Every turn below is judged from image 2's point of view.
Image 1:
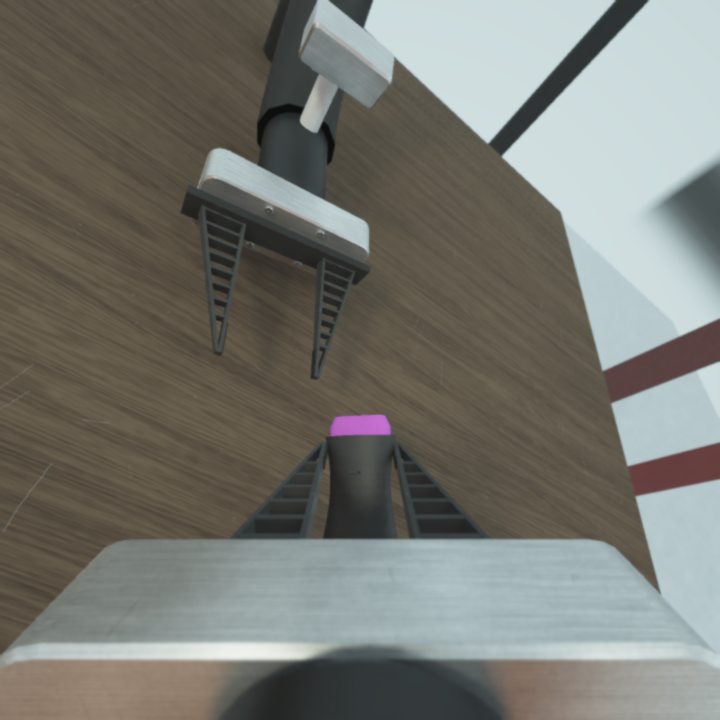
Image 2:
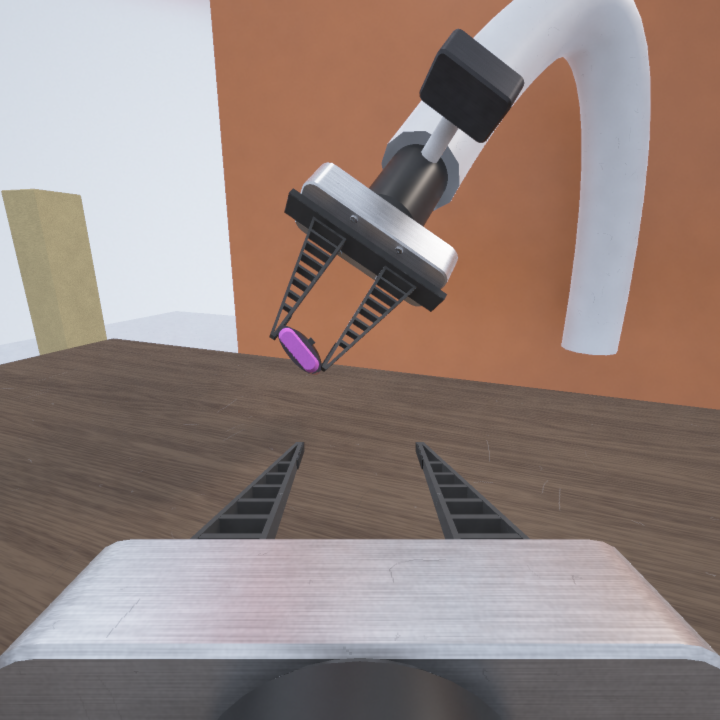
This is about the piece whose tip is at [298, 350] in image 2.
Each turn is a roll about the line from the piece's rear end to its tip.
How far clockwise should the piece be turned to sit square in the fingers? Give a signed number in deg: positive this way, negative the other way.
-18
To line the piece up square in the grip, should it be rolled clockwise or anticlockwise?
Anticlockwise
